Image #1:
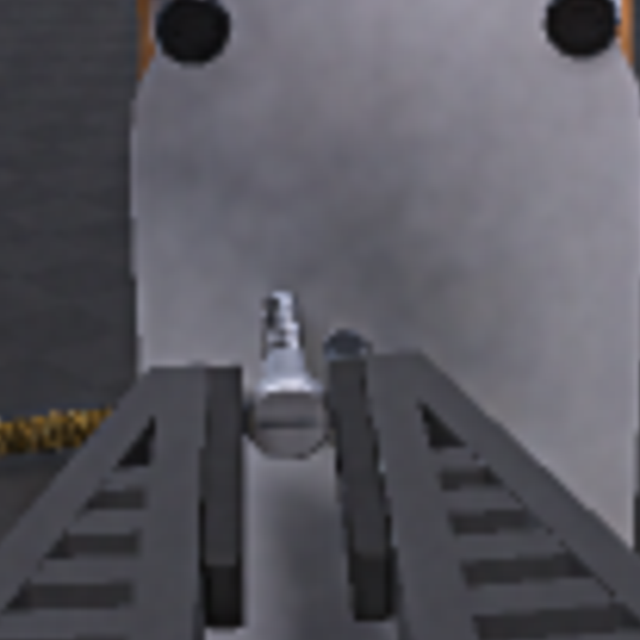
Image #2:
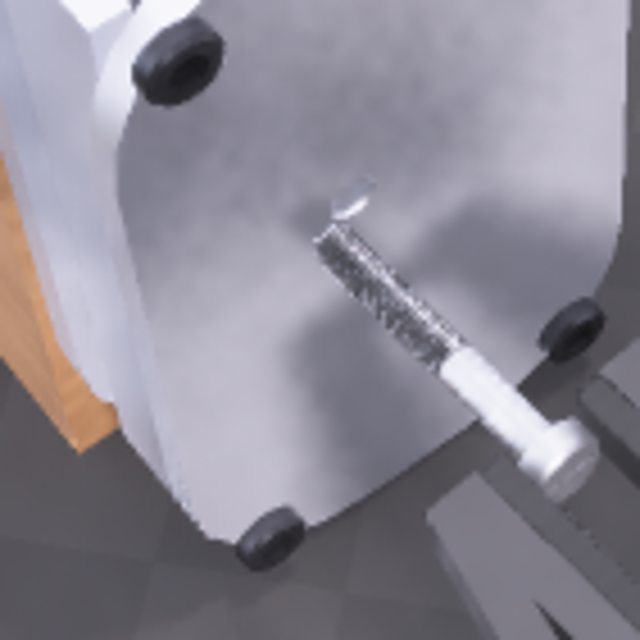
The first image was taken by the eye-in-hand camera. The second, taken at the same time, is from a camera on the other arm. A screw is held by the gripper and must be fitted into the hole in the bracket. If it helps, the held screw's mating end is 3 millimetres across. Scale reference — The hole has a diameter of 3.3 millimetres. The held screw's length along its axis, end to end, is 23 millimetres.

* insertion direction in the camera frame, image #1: [0.06, -0.23, 0.97]
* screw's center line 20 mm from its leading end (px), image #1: [287, 404]
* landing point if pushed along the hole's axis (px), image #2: [288, 192]
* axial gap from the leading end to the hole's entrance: 4.6 mm
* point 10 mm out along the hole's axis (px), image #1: [345, 400]
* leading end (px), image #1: [281, 308]
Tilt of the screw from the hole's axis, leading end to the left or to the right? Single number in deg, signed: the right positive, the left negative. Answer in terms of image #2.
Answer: -4
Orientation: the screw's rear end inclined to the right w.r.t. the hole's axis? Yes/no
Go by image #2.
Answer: yes
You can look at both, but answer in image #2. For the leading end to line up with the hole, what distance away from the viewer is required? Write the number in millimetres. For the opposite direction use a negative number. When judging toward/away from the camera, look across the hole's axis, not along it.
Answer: 6.7
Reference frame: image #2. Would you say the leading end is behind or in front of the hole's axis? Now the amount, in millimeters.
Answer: in front, 6.7 mm
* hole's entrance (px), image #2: [353, 197]
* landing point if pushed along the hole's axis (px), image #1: [284, 287]
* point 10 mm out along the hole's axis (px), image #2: [442, 298]
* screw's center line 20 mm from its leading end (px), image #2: [533, 440]
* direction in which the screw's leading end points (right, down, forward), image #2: [-0.66, -0.63, 0.41]
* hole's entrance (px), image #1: [346, 350]
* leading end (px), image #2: [329, 239]
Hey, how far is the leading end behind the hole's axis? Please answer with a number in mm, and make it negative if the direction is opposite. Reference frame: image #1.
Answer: -5.0
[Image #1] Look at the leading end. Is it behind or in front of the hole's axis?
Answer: in front
